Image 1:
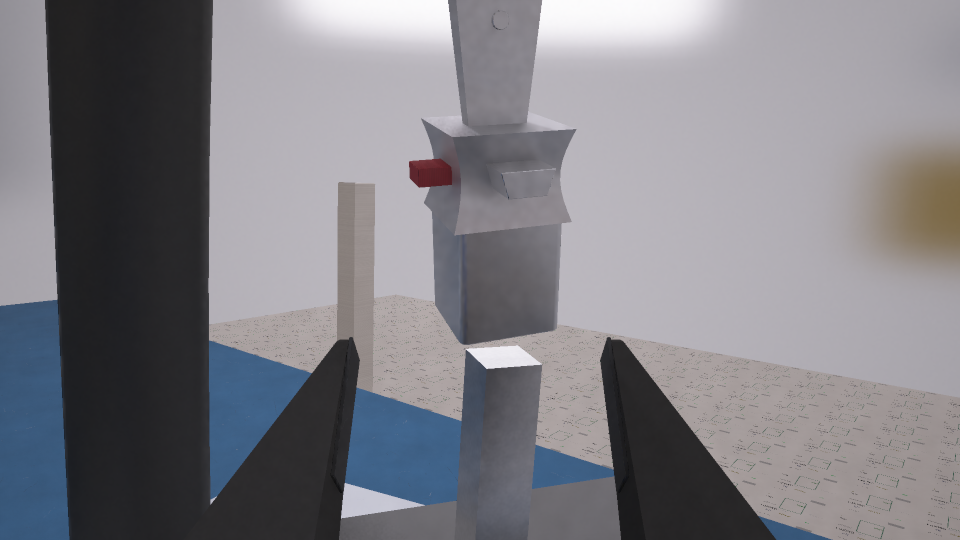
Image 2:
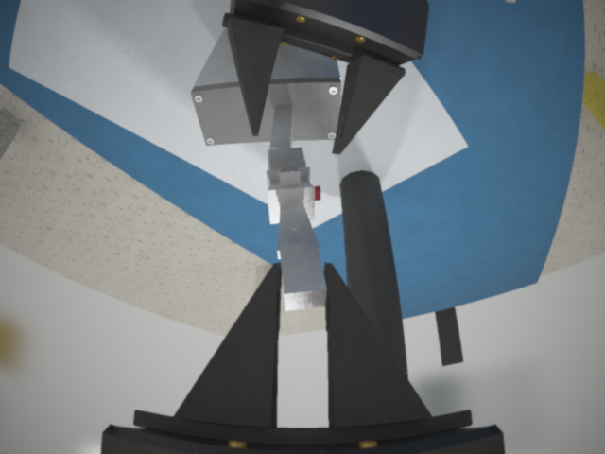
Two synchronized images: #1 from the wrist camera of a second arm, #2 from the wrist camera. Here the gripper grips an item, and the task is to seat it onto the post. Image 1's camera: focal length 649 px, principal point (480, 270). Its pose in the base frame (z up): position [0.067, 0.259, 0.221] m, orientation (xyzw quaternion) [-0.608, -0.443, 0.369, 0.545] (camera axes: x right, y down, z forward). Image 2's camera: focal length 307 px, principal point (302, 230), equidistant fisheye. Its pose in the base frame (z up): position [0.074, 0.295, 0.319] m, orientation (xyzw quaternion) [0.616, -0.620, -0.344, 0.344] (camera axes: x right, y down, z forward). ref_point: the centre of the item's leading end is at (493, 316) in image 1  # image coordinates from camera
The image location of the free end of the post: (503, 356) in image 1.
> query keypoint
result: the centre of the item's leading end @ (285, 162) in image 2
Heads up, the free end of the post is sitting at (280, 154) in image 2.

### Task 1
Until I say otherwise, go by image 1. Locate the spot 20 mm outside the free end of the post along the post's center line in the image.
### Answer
(509, 262)
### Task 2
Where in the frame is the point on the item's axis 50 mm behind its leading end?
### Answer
(494, 57)
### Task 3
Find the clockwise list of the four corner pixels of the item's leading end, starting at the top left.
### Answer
(433, 303), (520, 291), (559, 330), (461, 347)
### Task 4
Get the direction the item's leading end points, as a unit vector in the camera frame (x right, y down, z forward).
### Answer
[0.00, 0.93, 0.37]
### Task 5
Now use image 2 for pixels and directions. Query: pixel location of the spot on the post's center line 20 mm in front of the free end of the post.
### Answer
(279, 177)
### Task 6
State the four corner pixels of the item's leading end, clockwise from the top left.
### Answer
(267, 149), (302, 146), (302, 175), (269, 178)
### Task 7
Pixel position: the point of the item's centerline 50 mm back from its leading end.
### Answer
(294, 222)
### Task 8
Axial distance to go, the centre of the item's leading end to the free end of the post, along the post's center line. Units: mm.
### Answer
9.2 mm
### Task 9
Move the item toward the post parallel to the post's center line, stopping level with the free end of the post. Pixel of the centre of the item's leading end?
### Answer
(286, 152)
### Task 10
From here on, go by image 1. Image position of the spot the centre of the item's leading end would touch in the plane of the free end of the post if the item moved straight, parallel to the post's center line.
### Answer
(490, 359)
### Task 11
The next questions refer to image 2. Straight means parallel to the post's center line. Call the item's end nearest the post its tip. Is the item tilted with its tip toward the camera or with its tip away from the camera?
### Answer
It's tilted 9° with its tip away from the camera.
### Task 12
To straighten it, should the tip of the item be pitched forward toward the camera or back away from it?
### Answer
The tip should be pitched forward toward the camera.
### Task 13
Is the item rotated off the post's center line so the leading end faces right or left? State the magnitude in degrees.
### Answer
Left, 6 degrees
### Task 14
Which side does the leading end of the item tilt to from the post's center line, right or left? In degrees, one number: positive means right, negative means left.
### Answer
-6
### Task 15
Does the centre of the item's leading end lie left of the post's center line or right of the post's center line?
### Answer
Right
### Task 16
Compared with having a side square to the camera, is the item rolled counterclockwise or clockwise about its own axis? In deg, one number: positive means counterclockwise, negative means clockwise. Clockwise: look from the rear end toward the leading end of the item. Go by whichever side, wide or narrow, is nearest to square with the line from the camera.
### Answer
-4
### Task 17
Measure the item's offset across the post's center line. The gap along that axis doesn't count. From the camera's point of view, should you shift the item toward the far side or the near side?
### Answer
The far side
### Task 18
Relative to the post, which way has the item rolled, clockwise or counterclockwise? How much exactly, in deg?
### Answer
Clockwise, 2 degrees
